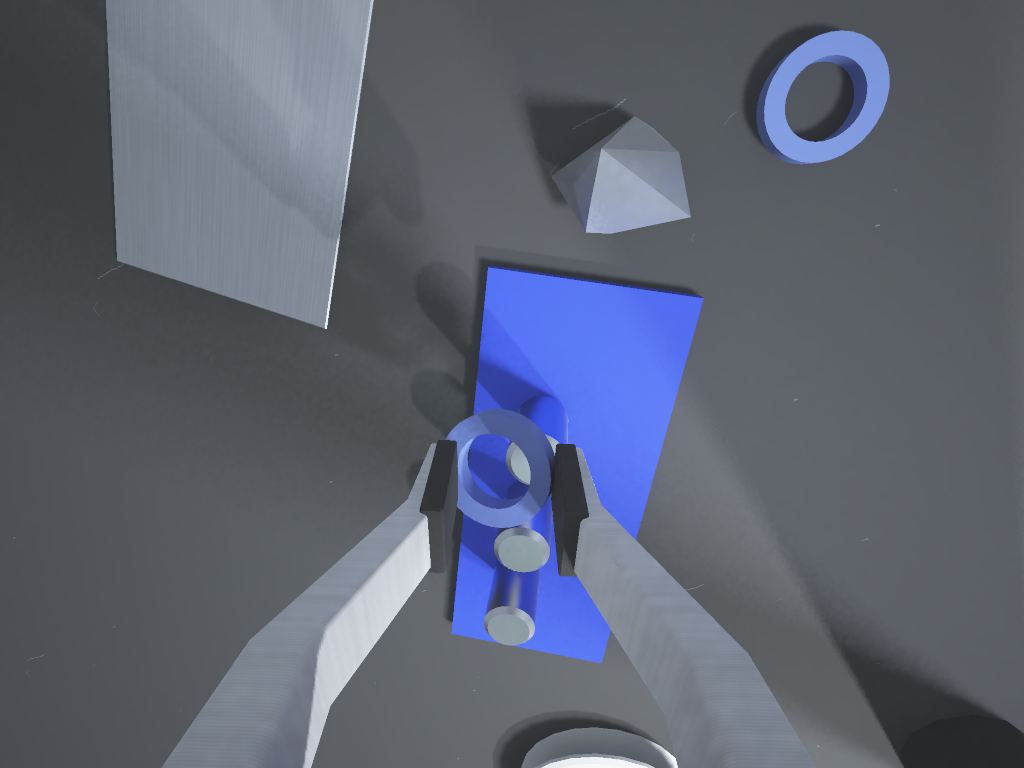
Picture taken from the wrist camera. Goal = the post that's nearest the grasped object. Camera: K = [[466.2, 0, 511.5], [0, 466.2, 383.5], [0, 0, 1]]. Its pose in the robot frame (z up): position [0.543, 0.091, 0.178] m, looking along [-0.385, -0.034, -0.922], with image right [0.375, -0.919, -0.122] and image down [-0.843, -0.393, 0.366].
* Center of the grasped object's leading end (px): [501, 463]
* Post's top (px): [535, 463]
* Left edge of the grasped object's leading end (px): [451, 447]
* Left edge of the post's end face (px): [511, 458]
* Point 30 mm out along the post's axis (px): [527, 519]
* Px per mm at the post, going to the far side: 2.6
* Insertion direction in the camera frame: [0.12, -0.37, 0.92]
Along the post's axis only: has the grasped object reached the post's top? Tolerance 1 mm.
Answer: No
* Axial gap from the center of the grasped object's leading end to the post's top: 16 mm
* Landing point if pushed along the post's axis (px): [508, 438]
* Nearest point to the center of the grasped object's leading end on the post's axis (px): [531, 491]
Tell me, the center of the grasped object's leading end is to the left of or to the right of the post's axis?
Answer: Left
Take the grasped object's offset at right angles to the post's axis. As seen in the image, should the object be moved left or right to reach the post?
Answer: Right
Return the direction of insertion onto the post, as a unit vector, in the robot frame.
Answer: [0.00, 0.00, -1.00]
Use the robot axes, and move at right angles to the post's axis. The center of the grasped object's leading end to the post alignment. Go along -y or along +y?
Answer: -y
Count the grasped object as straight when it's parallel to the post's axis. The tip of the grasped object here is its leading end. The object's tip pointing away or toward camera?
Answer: away
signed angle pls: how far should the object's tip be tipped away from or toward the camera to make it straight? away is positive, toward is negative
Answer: -9°
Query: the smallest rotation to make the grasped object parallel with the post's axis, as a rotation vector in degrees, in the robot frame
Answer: [16, -6, 0]
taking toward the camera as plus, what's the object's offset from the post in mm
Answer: +7 mm
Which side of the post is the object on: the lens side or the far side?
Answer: the lens side
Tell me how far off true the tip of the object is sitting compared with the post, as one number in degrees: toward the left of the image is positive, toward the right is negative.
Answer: -14°
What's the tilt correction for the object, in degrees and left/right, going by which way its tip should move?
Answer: 14° left
